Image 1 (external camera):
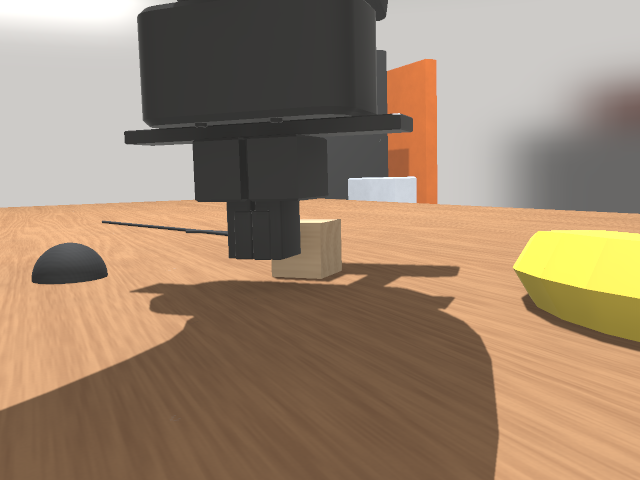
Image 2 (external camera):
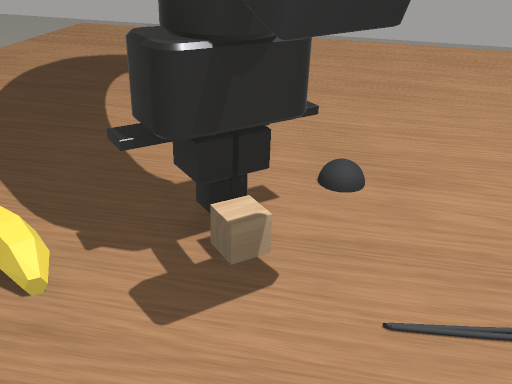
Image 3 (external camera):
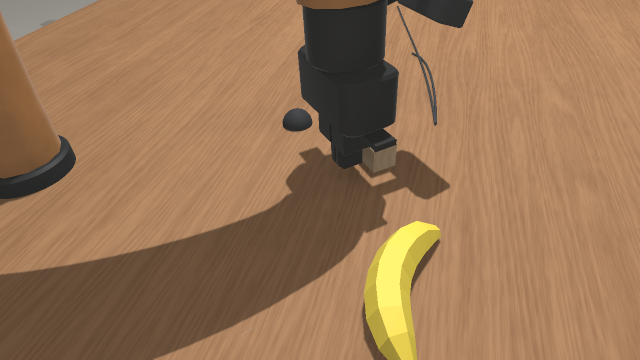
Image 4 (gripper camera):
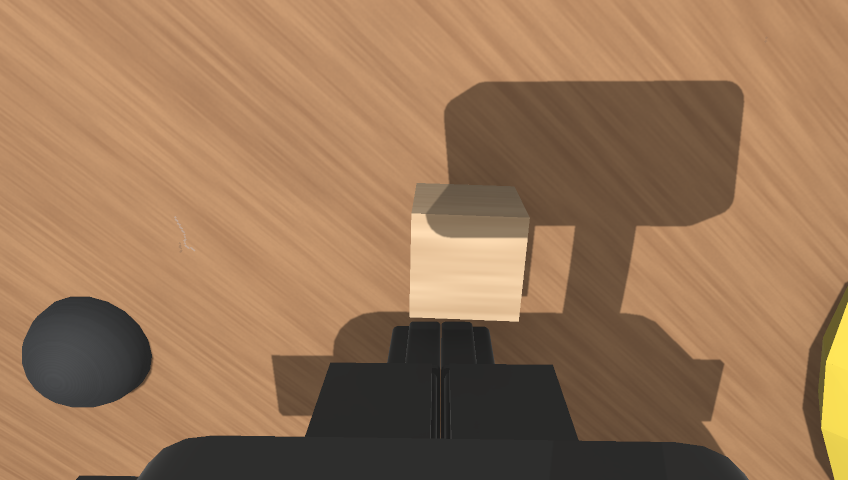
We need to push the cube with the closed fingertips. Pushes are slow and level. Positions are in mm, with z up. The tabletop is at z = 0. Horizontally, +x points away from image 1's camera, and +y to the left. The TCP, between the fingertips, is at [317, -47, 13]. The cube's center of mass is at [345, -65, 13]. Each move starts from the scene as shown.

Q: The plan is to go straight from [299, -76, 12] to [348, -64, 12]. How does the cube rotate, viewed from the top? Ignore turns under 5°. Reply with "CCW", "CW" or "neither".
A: CCW

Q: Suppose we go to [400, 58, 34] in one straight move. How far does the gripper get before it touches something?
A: All the way

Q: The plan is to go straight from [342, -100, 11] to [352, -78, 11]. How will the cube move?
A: It slides, and turns counterclockwise by about 15° (seen from above).

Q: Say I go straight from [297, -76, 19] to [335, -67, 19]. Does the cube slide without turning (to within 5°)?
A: No

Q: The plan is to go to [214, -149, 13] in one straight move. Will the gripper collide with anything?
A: Yes.

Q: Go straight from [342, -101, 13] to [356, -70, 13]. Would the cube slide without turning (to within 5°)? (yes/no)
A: no

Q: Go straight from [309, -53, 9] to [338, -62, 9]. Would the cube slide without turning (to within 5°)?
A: Yes

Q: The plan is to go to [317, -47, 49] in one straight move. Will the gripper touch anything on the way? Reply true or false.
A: false

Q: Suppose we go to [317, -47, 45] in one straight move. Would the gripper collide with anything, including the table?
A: No

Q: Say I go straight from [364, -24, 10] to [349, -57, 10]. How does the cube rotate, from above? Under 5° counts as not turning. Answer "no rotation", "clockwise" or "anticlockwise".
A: no rotation

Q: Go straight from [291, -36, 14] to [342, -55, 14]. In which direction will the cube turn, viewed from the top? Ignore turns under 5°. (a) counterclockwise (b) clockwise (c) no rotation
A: b
